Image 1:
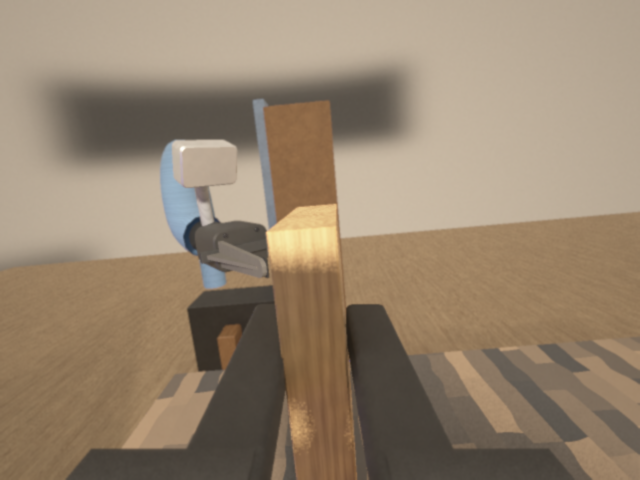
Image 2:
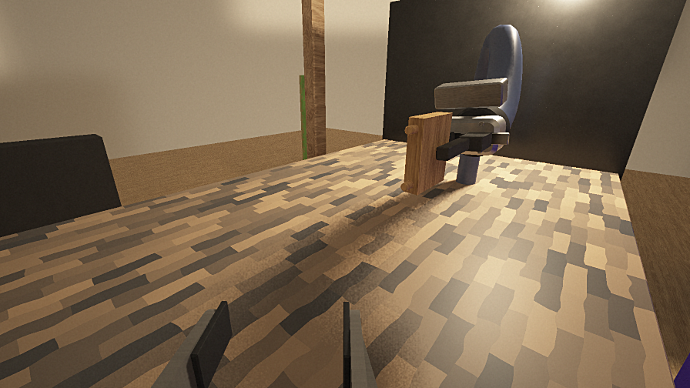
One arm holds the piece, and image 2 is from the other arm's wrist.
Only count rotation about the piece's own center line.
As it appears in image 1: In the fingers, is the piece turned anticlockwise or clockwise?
Anticlockwise
